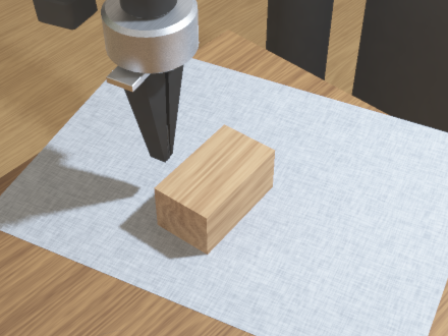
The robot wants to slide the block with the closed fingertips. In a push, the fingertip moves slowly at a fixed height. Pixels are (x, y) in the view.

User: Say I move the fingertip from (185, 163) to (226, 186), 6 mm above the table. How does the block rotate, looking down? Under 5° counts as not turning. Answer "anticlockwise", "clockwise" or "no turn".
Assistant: clockwise
